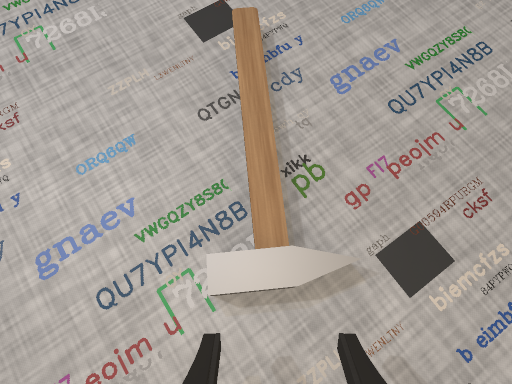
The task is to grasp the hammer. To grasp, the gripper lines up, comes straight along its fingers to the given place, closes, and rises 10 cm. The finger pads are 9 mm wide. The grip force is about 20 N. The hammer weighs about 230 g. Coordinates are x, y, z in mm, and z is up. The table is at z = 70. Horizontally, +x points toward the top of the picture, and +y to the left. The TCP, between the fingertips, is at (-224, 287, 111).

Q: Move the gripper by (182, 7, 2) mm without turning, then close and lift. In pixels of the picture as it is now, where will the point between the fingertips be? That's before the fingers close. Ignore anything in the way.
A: (259, 3)

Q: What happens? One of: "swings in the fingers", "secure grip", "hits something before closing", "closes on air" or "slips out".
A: closes on air

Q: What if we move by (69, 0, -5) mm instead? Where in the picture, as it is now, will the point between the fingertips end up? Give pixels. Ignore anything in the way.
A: (275, 186)

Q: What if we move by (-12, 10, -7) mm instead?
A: (255, 369)

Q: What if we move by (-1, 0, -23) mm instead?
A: (275, 338)

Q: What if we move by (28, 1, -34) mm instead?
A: (272, 275)

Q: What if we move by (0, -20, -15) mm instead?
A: (320, 336)
